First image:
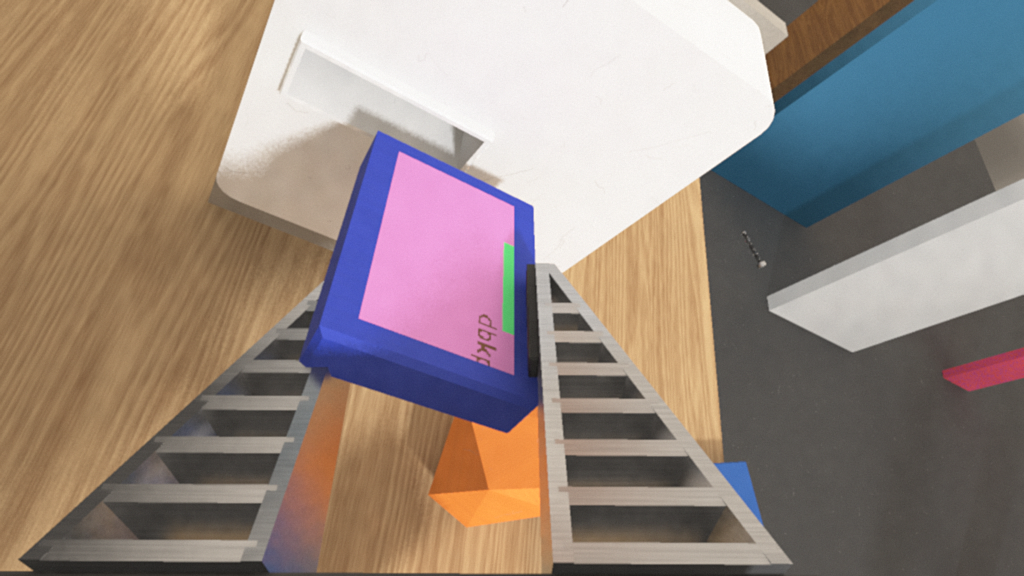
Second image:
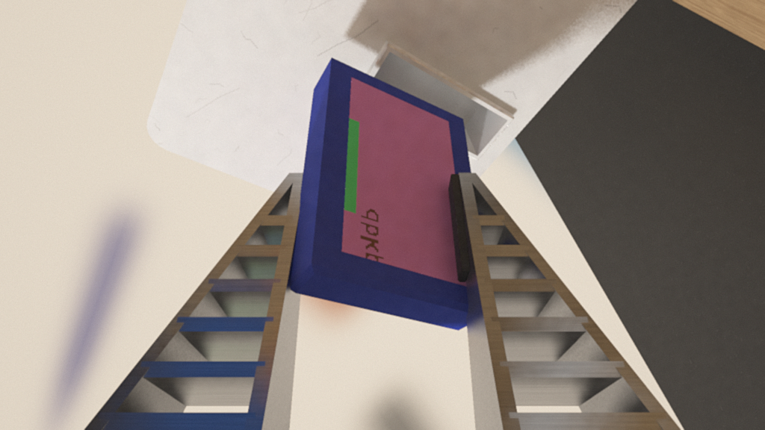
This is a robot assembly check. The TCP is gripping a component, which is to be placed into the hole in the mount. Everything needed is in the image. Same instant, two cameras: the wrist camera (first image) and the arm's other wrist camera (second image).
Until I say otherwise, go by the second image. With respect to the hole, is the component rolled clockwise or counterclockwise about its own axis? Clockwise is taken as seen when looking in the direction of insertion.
counterclockwise

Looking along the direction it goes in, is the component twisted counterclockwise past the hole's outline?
Yes.

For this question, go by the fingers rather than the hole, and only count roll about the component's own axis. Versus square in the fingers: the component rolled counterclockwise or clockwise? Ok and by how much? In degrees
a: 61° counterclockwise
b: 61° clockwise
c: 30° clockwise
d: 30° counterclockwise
c

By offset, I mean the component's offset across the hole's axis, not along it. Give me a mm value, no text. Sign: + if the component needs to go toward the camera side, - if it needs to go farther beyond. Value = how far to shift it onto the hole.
-12.7

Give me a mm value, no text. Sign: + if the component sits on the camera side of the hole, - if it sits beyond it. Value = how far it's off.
12.7

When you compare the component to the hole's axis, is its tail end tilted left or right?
left

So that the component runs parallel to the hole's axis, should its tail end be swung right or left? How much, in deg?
right, 9°

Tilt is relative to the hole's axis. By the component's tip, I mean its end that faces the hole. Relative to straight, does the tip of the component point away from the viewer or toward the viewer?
toward
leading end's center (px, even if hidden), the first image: x=449, y=184
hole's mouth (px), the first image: x=388, y=118
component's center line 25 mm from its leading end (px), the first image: x=440, y=257
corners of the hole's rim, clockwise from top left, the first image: x=305, y=48, x=484, y=141, x=455, y=175, x=286, y=93
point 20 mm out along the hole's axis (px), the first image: x=369, y=185
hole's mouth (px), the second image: x=437, y=108
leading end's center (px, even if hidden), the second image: x=390, y=101
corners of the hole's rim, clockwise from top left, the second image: x=389, y=51, x=507, y=120, x=477, y=156, x=362, y=96
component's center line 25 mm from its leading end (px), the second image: x=392, y=174
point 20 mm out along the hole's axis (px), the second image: x=451, y=145
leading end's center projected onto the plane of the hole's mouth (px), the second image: x=386, y=83
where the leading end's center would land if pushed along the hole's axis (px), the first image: x=456, y=150
